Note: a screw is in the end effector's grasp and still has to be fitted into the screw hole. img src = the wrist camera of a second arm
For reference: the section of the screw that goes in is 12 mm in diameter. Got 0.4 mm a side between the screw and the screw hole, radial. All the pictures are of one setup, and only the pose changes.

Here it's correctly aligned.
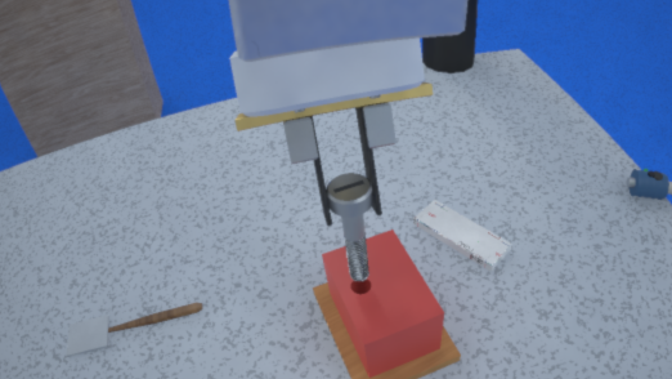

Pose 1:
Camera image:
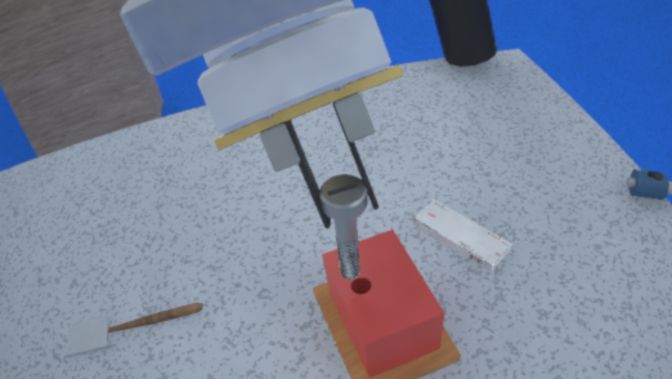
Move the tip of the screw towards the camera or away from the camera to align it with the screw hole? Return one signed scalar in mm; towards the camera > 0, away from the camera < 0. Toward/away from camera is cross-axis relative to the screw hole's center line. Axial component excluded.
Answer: -0.5

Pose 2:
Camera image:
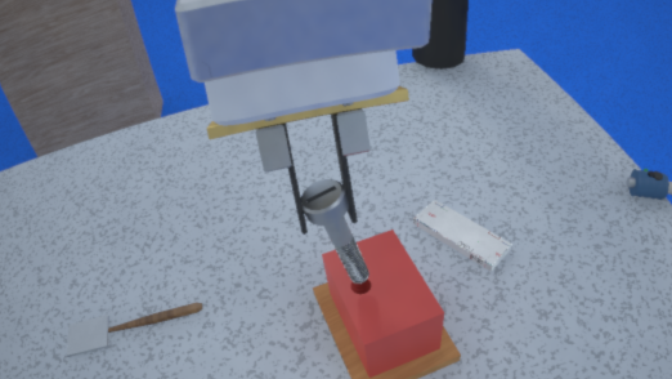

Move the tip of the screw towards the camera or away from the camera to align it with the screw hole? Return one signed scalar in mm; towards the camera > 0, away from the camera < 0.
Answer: -2.8
